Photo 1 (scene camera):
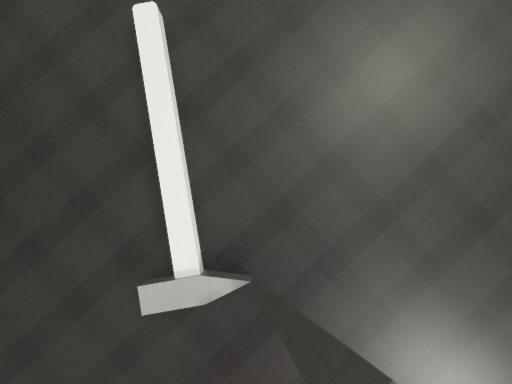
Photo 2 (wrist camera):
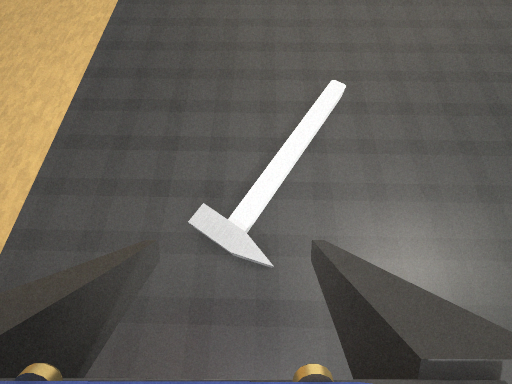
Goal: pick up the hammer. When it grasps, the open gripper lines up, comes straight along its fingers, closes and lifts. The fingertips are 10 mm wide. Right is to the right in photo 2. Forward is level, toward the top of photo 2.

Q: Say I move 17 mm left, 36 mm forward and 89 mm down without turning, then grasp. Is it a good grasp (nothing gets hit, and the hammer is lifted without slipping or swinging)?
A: Yes.

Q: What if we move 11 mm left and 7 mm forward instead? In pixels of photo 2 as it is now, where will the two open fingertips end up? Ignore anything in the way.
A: [138, 234] and [286, 234]

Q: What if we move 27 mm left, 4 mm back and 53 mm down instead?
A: [150, 267] and [252, 267]

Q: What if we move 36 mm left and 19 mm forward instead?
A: [91, 210] and [233, 210]
